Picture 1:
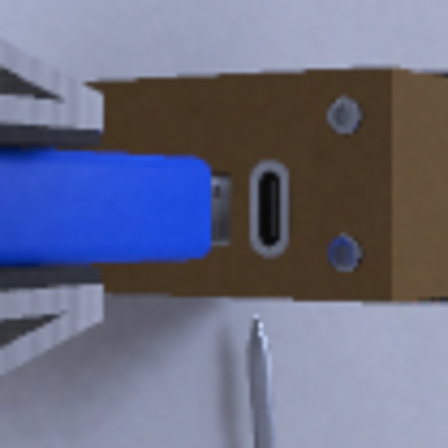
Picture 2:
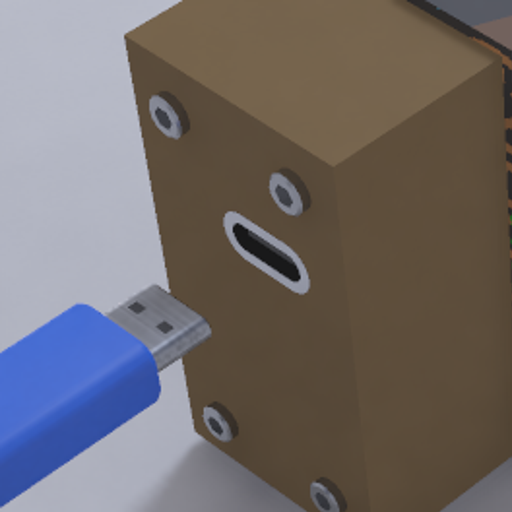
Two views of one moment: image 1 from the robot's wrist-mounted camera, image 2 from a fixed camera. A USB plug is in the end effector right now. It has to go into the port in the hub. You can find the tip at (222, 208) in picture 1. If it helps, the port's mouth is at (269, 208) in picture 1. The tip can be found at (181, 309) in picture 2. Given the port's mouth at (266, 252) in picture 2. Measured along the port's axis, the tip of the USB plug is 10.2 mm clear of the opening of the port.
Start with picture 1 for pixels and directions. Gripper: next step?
It's lined up and straight, so push it straight in.

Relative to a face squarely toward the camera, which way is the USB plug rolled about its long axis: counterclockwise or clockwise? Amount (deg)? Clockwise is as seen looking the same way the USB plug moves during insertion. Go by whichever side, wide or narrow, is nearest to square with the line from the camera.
0°
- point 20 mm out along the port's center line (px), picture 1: (173, 208)
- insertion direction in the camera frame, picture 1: [0.38, 0.00, 0.92]
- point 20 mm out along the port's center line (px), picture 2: (96, 365)
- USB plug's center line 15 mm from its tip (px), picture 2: (49, 397)
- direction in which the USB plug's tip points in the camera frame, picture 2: [0.66, -0.58, 0.49]
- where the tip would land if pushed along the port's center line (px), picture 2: (266, 252)
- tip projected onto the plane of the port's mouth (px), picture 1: (269, 209)
